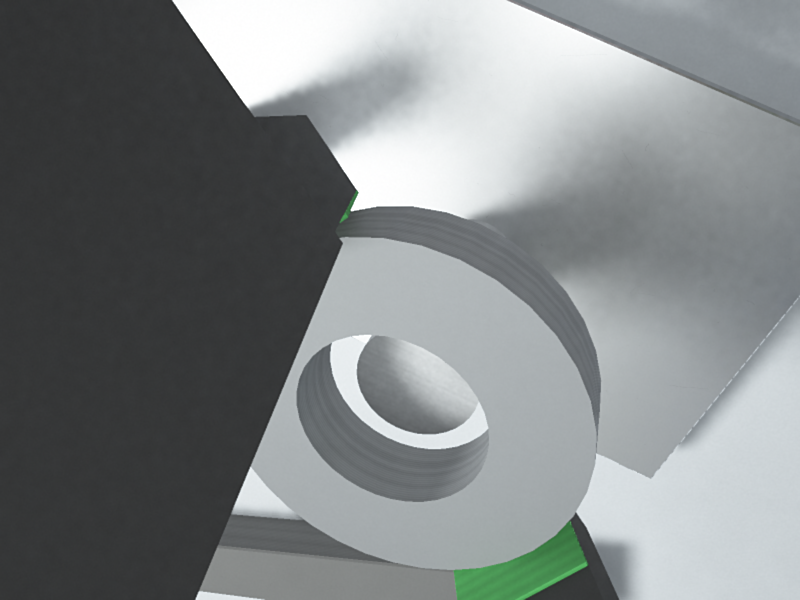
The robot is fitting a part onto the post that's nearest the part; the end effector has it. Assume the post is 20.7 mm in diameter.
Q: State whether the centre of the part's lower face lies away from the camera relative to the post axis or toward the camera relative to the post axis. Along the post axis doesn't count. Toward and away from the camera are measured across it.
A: toward
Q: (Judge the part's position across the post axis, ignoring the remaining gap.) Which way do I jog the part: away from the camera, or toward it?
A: away
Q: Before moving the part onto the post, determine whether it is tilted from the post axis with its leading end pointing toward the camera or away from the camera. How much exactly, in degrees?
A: toward, 2.2°
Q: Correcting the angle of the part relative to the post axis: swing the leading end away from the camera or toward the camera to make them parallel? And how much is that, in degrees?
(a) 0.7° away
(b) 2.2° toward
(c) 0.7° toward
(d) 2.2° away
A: d
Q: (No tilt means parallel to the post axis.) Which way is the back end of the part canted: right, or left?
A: It's canted left.
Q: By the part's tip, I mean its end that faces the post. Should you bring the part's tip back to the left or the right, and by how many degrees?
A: The left, 2.4°
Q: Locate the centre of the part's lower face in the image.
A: x=414, y=375
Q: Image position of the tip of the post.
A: x=416, y=382
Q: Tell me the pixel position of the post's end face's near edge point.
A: x=439, y=333
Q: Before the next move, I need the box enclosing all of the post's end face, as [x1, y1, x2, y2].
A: [356, 326, 480, 434]
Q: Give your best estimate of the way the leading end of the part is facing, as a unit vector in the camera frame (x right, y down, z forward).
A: [0.31, -0.44, 0.84]
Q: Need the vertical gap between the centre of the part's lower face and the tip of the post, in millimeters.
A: 2.6 mm
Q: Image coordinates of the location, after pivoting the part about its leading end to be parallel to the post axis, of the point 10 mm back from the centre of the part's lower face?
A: x=397, y=413
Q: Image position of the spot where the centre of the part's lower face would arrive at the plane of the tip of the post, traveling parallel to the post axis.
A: x=418, y=367
